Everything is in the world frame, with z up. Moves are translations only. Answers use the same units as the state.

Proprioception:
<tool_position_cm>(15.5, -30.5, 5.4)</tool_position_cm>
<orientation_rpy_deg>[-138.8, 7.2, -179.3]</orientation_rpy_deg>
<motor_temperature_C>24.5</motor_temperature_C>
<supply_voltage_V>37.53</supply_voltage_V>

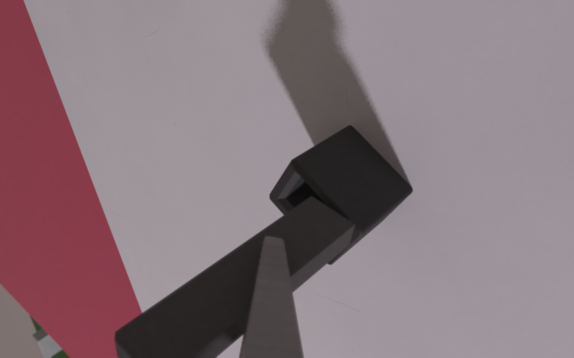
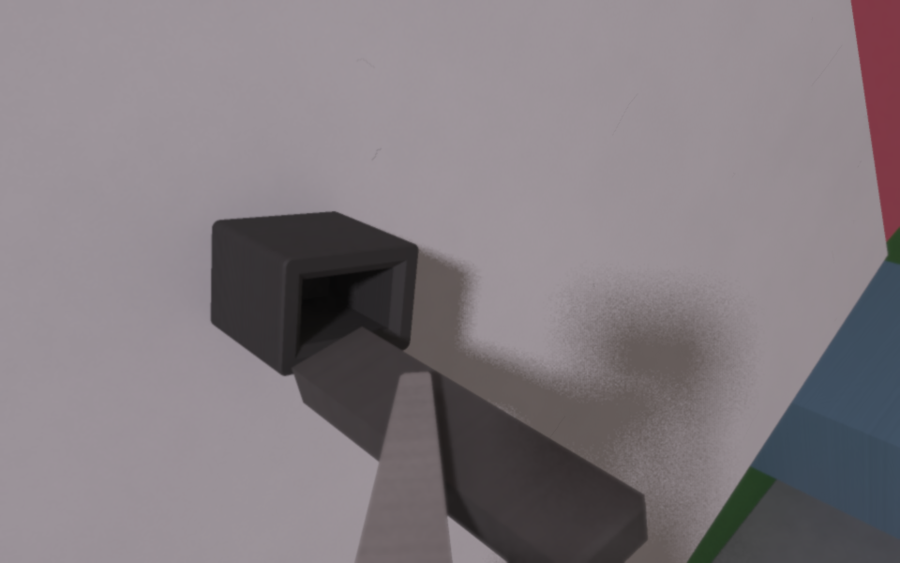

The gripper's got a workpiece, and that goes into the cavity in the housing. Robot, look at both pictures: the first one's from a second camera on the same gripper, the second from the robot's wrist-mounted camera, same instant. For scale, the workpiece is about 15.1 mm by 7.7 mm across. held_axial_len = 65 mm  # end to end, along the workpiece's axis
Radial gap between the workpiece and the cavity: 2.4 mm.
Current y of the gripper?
-30.5 cm

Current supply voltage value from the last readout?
37.53 V
